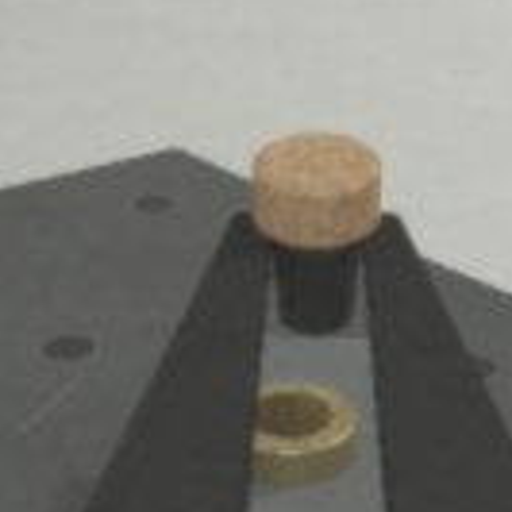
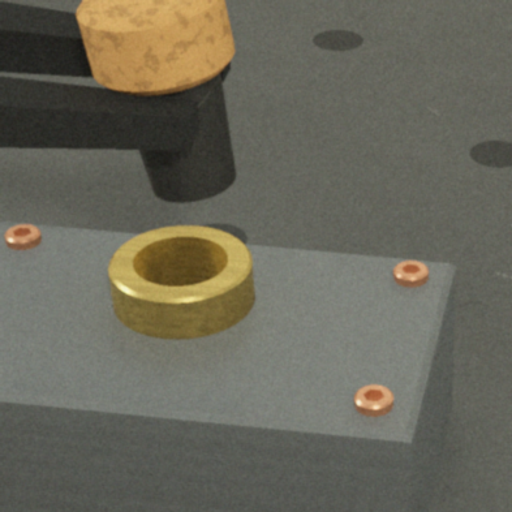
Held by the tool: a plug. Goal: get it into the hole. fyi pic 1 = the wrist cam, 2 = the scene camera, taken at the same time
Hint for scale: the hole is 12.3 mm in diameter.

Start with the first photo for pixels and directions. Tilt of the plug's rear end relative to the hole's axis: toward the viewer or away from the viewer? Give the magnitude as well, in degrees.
8 degrees toward

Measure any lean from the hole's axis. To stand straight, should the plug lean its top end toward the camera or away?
away
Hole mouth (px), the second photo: (180, 260)
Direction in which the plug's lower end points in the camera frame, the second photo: [0.09, 0.80, 0.60]
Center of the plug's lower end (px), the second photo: (194, 181)
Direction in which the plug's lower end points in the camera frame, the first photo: [-0.01, 0.95, 0.32]

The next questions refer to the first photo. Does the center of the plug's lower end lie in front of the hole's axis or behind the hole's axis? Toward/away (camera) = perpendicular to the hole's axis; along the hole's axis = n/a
Behind

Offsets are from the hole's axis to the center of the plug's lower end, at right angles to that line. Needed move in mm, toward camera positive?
3.8 mm
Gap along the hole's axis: 14.1 mm
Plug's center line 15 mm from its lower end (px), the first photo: (316, 220)
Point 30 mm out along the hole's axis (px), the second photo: (158, 46)
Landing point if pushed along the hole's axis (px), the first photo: (316, 400)

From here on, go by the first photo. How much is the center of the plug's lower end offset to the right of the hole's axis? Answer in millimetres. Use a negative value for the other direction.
+3.6

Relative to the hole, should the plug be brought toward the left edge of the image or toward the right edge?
It should be brought toward the left edge.
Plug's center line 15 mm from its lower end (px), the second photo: (166, 69)
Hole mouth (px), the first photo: (290, 414)
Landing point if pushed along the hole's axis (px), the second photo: (203, 278)
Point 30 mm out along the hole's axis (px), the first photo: (288, 218)
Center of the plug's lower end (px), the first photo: (316, 313)

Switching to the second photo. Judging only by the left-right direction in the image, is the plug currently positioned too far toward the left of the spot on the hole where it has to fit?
No

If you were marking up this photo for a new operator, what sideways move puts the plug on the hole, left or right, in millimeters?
Left, 2.7 mm

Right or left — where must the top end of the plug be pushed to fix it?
It must be pushed to the right.

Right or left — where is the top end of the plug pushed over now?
It is pushed over to the left.
